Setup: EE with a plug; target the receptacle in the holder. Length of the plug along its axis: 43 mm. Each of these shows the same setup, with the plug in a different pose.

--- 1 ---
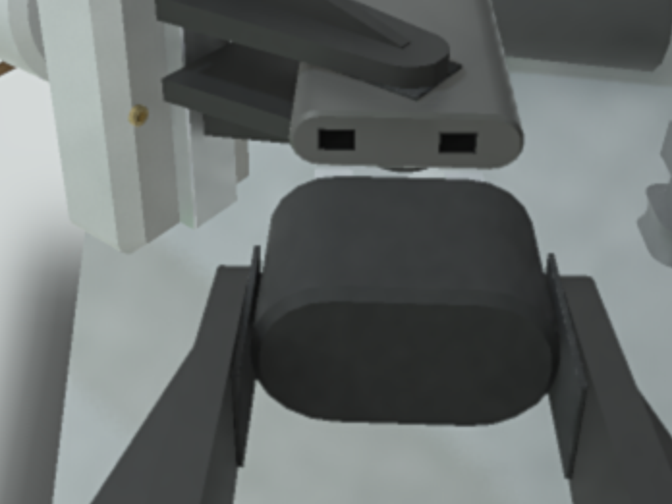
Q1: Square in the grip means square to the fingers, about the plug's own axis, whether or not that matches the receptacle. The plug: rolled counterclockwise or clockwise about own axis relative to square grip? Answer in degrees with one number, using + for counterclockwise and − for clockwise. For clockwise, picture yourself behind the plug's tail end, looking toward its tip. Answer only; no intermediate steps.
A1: 0
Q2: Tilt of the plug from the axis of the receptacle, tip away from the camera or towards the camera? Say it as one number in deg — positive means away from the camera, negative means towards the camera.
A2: 0
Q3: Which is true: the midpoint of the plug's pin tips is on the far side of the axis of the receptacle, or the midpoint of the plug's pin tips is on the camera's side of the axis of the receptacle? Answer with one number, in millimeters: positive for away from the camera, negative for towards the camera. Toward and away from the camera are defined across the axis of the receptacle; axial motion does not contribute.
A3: 0.0
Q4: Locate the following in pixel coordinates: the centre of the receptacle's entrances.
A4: (397, 141)
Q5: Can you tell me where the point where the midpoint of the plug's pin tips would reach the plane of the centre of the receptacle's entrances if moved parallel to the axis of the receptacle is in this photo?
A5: (397, 141)
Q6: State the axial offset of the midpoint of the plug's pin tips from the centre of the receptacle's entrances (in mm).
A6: 11.9 mm

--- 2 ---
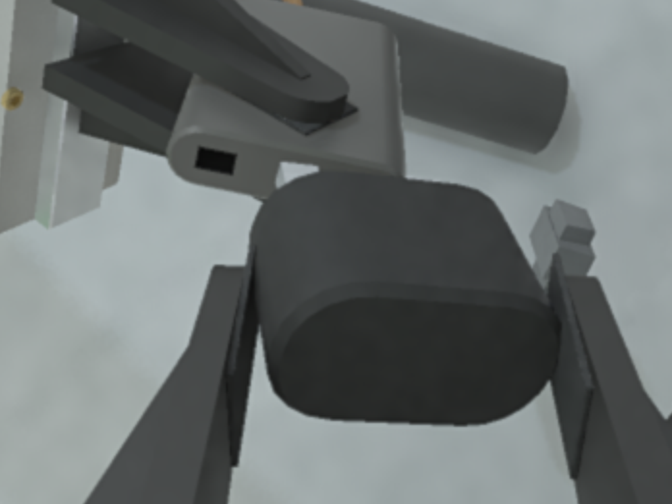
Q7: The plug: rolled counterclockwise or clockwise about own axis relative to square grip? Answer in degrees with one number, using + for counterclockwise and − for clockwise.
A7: -14
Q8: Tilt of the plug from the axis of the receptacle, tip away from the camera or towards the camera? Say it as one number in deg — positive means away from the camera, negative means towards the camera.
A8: -2
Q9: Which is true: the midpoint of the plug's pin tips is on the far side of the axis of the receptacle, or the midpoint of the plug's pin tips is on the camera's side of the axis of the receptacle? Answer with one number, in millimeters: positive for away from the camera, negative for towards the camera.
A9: -2.1
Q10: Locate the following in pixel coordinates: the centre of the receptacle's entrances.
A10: (277, 173)
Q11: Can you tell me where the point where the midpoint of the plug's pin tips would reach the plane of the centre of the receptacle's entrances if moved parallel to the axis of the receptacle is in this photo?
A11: (358, 170)
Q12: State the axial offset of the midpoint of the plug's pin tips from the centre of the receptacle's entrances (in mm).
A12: 3.0 mm

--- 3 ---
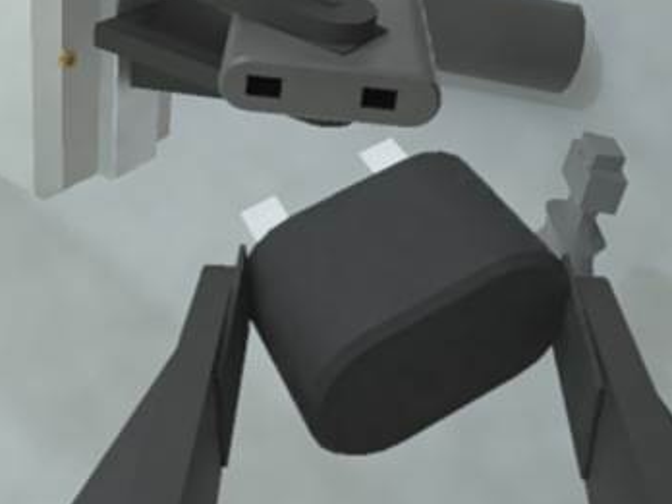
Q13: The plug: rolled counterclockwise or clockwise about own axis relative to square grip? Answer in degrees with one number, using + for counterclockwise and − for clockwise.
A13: 15
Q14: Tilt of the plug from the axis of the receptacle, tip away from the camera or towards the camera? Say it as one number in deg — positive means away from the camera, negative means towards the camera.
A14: -3
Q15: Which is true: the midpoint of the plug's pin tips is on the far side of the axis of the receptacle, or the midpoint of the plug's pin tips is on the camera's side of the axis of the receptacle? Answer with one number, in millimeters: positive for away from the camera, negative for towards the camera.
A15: 3.1
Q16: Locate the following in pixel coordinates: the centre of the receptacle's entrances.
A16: (321, 92)
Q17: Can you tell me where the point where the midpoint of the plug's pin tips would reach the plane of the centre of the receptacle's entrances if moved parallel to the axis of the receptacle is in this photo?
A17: (320, 106)
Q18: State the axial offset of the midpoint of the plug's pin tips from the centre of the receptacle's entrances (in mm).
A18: 25.7 mm

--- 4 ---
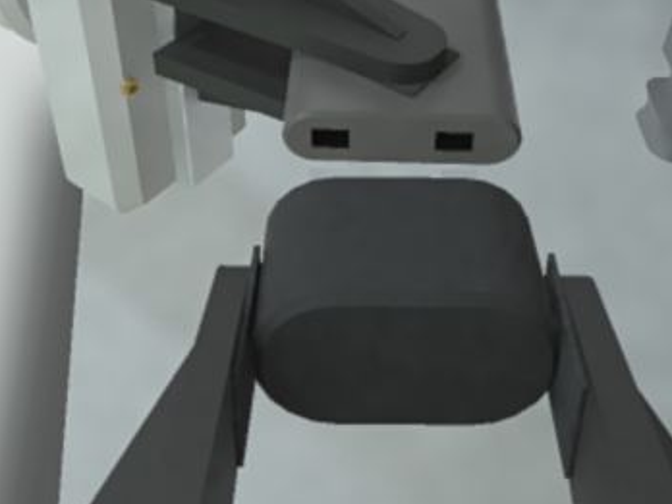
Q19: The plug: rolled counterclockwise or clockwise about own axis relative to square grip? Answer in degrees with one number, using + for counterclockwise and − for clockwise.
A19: 0
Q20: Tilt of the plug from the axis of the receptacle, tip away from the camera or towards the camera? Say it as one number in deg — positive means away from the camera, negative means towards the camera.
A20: 7
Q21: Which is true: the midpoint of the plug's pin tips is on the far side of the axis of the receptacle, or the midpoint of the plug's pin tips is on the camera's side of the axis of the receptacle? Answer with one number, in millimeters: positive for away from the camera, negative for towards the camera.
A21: 0.0
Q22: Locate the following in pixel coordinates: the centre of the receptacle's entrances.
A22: (392, 140)
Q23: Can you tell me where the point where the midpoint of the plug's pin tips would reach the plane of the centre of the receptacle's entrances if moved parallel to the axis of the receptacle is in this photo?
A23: (392, 140)
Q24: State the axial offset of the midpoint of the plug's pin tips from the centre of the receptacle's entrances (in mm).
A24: 9.4 mm

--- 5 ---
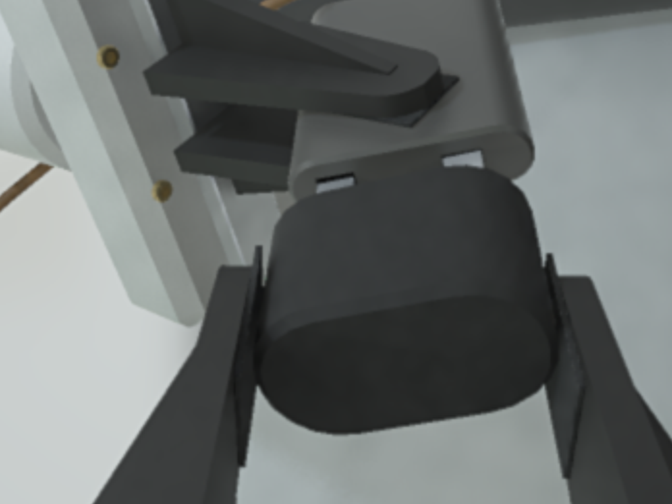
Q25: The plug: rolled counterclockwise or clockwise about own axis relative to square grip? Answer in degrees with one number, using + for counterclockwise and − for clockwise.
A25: 17
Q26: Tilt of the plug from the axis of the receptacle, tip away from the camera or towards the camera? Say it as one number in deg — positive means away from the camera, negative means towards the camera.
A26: -1
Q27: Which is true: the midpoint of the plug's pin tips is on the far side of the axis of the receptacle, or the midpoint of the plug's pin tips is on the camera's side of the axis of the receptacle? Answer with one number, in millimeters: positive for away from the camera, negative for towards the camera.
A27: 0.0
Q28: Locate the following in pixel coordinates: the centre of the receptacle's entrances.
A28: (399, 174)
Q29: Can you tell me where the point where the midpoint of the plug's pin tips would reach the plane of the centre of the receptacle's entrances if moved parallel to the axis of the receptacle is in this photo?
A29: (400, 174)
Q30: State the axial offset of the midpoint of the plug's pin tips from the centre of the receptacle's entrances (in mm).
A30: 0.3 mm

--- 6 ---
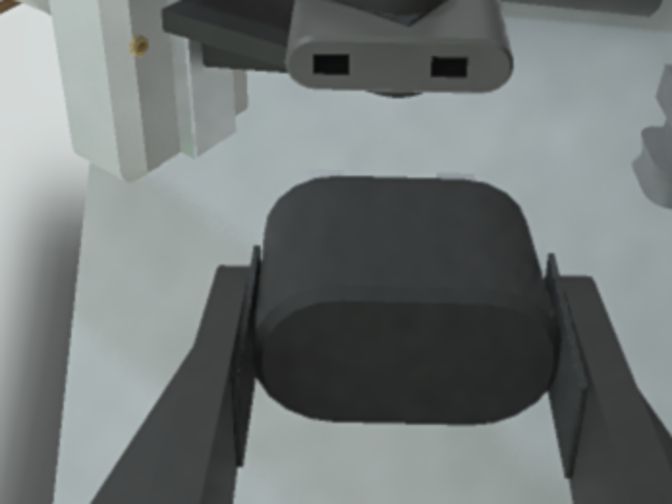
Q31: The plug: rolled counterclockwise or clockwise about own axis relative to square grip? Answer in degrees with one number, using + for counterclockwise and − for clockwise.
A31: -2
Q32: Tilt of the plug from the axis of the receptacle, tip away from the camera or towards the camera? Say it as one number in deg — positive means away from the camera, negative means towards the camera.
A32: 3
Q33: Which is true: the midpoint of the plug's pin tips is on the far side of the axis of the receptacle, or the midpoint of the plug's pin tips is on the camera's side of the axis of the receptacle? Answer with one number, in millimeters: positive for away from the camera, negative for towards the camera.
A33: 8.7
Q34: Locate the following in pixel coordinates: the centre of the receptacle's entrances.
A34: (390, 65)
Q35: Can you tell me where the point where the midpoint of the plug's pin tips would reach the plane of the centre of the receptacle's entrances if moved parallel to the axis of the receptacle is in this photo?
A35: (388, 105)
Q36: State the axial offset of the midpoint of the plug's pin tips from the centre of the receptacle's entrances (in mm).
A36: 23.3 mm

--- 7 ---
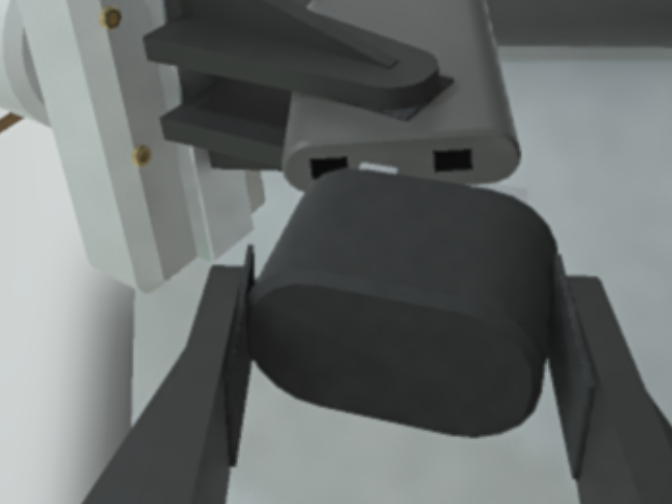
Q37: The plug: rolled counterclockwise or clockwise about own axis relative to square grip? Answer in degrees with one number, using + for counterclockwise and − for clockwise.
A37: 0
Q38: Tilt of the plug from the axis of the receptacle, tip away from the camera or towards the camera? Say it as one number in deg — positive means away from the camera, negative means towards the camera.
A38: 2
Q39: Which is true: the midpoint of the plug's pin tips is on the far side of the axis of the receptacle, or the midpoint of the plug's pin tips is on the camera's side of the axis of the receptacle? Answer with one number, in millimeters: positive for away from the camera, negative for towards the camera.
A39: -0.8
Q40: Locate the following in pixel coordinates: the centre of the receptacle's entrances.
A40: (390, 164)
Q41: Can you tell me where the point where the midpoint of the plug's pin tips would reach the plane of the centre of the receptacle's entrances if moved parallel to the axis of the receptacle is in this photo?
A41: (440, 157)
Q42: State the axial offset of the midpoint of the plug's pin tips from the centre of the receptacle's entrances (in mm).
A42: 7.9 mm

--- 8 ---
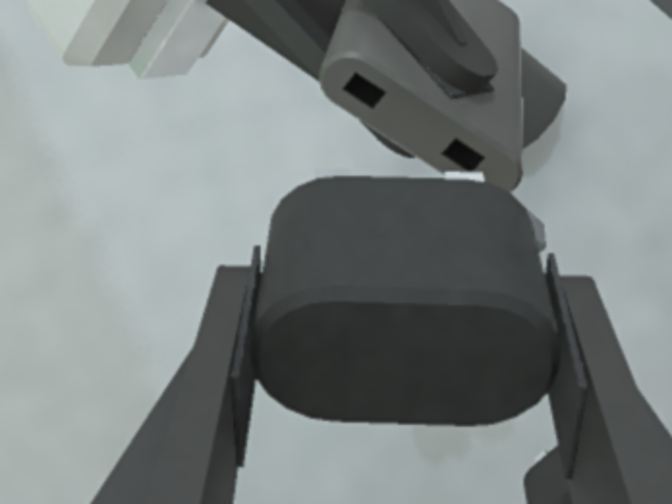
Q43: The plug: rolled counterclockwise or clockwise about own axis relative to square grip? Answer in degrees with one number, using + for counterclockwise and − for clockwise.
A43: 0
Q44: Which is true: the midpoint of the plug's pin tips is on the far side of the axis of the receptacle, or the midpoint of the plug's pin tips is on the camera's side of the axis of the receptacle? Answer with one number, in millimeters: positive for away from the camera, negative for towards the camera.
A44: 3.0
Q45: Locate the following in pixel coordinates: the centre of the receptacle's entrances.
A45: (414, 123)
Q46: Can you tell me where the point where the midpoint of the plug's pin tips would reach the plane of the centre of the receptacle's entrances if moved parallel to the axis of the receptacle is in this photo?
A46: (405, 136)
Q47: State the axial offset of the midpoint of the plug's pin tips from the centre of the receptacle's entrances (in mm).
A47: 13.9 mm
